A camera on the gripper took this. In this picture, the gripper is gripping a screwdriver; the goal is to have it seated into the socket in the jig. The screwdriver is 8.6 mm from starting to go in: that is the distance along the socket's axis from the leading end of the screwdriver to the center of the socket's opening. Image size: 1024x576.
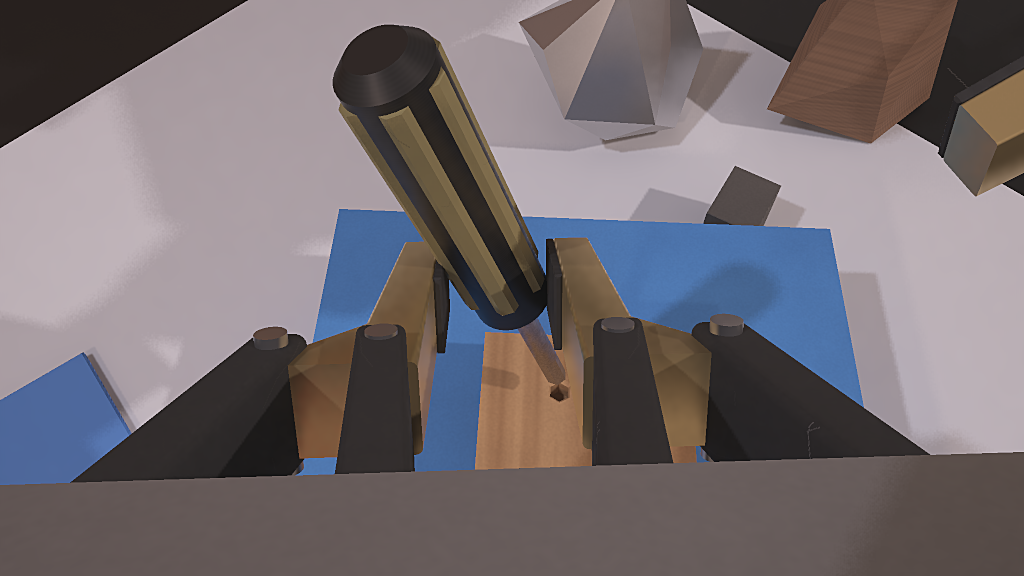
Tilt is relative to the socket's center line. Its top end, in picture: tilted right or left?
left
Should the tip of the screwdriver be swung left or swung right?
It should be swung left.
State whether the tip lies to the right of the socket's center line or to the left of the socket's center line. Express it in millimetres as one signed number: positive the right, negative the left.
-1.0
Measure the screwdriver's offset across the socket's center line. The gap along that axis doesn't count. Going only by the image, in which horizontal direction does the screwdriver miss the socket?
Leftward
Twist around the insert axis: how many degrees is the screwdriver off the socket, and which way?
5°, counterclockwise
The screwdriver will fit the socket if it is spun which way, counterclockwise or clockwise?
clockwise
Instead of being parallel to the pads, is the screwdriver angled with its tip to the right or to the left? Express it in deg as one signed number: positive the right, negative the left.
17
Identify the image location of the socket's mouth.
(559, 391)
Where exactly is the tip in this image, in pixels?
(557, 376)
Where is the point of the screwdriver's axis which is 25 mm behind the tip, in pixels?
(528, 325)
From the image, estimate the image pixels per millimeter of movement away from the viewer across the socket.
3.7
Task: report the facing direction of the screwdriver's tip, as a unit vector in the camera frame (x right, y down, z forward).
[0.29, 0.53, 0.80]
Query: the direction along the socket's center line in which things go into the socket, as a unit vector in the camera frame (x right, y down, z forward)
[0.00, 0.53, 0.85]
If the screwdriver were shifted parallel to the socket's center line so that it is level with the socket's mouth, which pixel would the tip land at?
(555, 391)
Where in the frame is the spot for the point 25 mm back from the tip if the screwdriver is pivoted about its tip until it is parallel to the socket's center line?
(562, 325)
